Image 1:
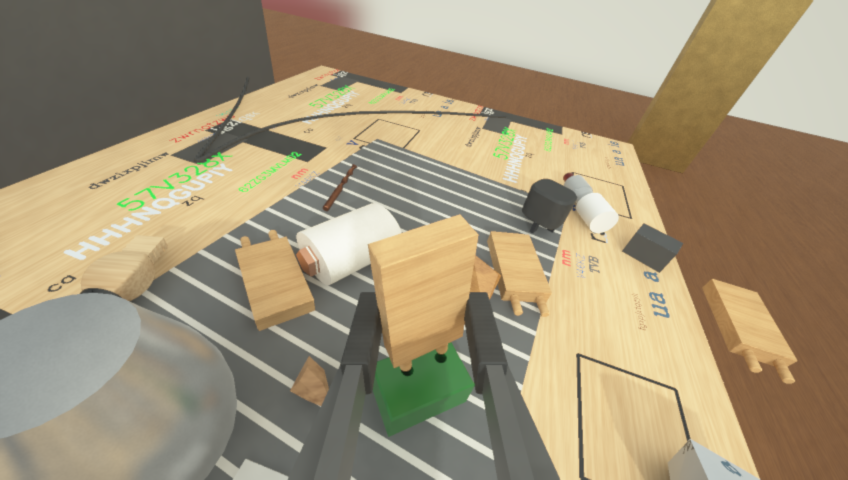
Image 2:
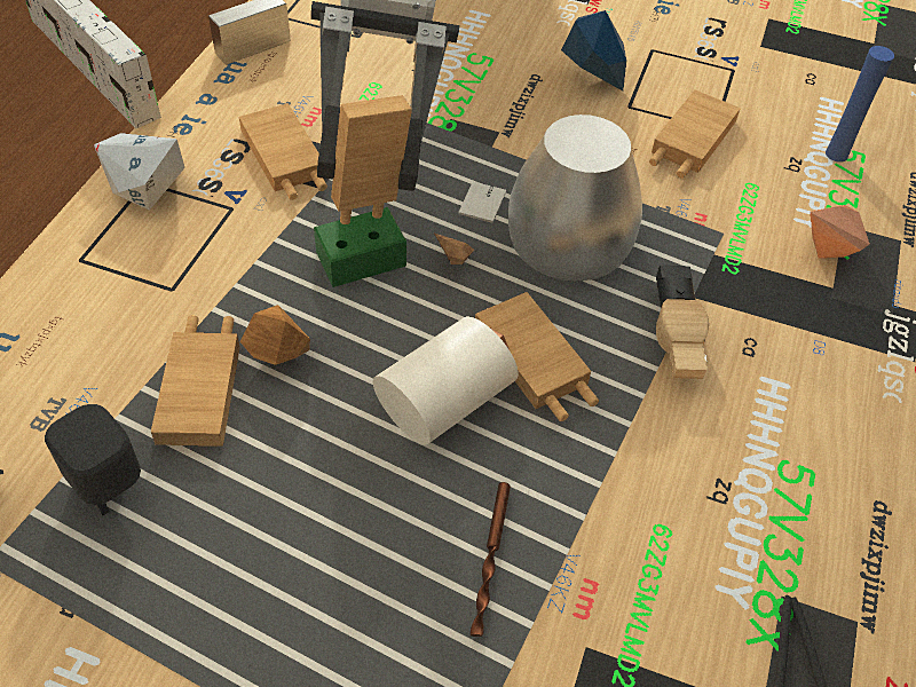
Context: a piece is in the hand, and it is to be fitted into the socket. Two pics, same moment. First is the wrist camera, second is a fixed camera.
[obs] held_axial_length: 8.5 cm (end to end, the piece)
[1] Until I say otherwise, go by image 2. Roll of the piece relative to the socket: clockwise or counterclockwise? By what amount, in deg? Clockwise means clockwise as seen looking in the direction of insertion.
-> 1° counterclockwise
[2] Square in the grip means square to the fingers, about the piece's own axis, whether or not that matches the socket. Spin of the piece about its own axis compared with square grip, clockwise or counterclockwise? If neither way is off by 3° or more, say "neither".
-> counterclockwise
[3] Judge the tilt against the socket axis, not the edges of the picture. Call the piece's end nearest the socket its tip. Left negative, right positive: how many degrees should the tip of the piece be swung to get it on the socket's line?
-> 8°
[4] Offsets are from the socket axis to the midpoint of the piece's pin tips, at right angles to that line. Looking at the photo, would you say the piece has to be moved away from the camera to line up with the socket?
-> No
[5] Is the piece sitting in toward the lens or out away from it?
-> out
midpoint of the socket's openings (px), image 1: [424, 363]
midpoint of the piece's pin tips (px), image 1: [423, 357]
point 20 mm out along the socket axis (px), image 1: [429, 345]
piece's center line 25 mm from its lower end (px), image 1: [423, 331]
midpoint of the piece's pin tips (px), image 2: [361, 218]
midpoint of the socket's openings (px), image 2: [357, 239]
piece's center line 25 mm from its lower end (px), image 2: [365, 188]
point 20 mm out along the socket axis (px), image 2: [356, 216]
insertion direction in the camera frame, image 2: [-0.04, 0.62, 0.78]
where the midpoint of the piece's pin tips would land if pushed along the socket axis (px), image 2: [361, 235]
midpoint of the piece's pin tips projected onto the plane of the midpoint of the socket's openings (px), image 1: [420, 369]
